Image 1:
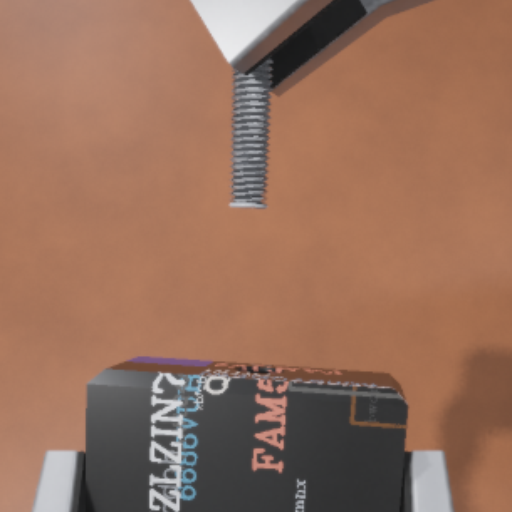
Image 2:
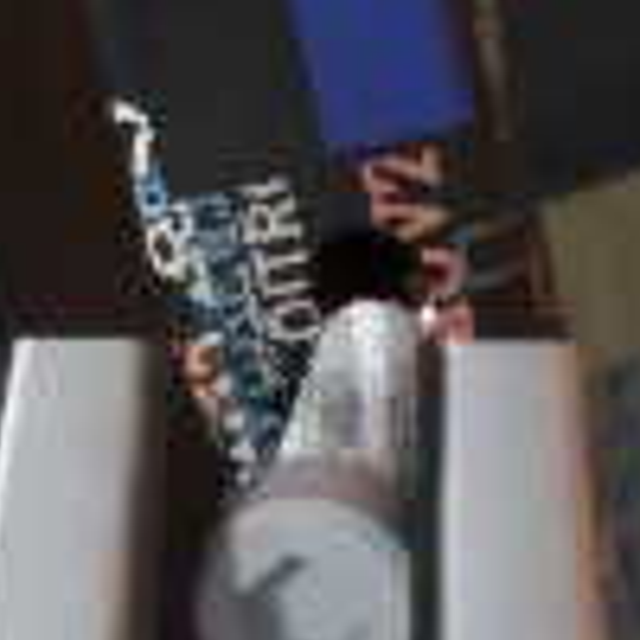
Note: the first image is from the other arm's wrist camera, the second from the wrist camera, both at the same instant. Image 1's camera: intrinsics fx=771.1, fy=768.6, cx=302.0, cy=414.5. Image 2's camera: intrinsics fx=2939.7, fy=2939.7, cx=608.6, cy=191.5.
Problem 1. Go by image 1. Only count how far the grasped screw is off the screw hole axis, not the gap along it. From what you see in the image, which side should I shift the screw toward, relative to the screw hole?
The right
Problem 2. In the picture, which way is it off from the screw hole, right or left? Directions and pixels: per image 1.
left
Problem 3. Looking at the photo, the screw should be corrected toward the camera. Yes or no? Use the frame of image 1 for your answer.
Yes
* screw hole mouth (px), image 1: (259, 370)
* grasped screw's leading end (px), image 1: (248, 207)
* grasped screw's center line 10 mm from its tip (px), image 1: (250, 137)
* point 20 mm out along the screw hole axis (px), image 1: (266, 236)
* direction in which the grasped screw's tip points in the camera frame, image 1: [-0.04, 0.98, 0.21]
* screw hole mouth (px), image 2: (369, 288)
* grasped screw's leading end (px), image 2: (375, 355)
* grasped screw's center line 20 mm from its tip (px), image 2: (337, 493)
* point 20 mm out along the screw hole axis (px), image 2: (349, 398)
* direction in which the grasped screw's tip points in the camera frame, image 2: [0.00, -0.24, 0.97]
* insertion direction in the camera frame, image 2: [-0.03, -0.25, 0.97]
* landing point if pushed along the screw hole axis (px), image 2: (396, 228)
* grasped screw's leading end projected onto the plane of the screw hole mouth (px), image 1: (241, 366)
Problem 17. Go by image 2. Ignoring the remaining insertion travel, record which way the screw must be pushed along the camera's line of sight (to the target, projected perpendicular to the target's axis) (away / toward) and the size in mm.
Away, 3.8 mm
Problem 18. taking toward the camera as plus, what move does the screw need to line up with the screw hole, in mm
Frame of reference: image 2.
-3.8 mm
